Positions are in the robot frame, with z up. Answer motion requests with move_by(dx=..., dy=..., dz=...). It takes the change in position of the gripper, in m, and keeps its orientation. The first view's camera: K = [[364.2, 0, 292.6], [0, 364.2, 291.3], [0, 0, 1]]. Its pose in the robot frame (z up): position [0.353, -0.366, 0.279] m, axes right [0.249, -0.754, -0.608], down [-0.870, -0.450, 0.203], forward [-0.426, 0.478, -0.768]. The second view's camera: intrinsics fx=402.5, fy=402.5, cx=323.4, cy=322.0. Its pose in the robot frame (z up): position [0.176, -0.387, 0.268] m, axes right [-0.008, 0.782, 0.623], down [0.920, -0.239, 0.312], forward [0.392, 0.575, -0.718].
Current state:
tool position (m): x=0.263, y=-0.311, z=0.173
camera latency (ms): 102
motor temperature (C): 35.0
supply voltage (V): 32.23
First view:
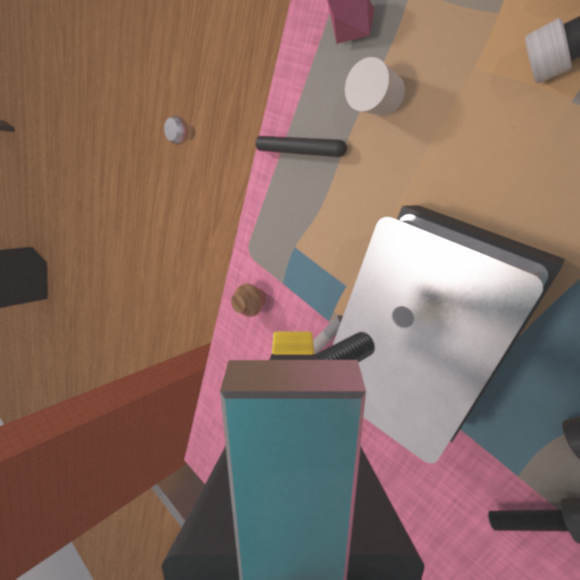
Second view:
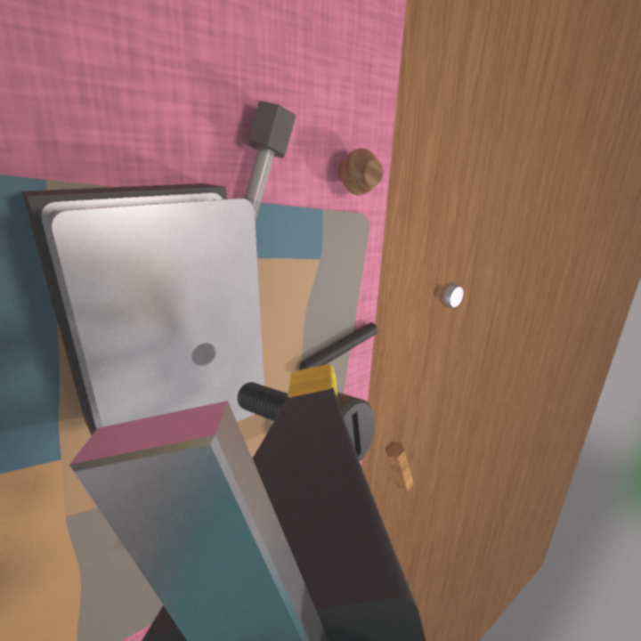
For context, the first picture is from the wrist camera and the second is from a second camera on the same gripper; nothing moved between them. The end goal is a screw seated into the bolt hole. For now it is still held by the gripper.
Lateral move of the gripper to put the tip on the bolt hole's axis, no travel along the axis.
move_by(dx=0.000, dy=0.000, dz=0.000)
